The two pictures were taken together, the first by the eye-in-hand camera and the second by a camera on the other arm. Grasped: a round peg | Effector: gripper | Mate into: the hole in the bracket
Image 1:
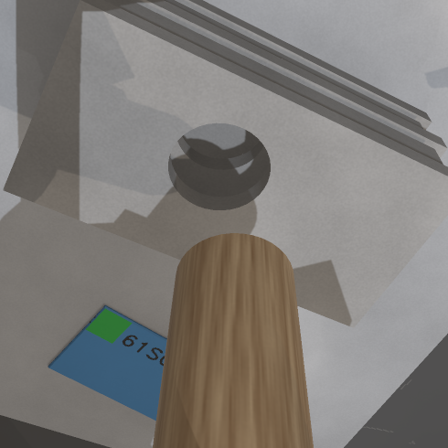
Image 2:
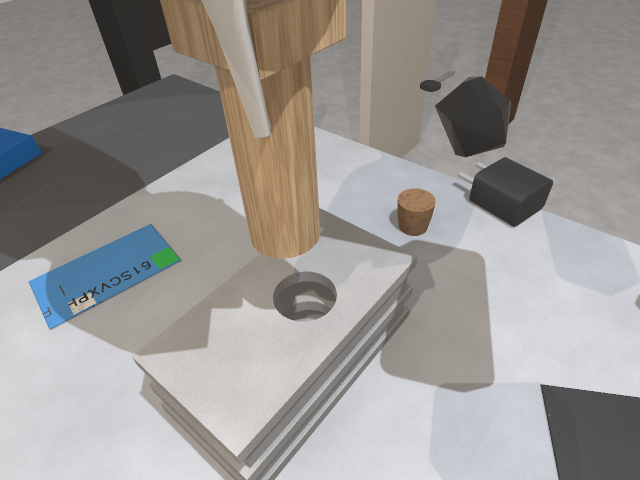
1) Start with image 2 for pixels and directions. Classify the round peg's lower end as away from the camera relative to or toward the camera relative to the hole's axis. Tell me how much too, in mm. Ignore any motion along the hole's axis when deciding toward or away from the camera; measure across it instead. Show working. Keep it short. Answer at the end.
Image 2: tip at [285, 237], hole at [304, 295]
Image 1: tip at [235, 274], hole at [219, 168]
Let g be the gap along the axis, d the offset away from image 2's camera, and s the offset to the right in image 2
s ≈ -4.9 mm
In image 2 it looks 22.0 mm out along the axis: 0.64 g + 0.77 d + 0.02 s = 22.0
In image 1 it looks 4.7 mm across the axis (right is positive): -0.92 d - 0.39 s = 4.7
Solving: g = 38.2 mm, d = -3.0 mm
So: toward, 3.0 mm
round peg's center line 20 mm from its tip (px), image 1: [234, 345]
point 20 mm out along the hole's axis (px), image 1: [217, 212]
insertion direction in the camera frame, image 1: [-0.01, -0.47, 0.88]
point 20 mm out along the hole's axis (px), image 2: [301, 263]
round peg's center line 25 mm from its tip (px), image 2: [278, 182]
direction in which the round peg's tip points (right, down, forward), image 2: [0.04, 0.73, 0.69]
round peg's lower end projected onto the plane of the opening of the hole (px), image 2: [294, 302]
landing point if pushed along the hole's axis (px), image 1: [235, 179]
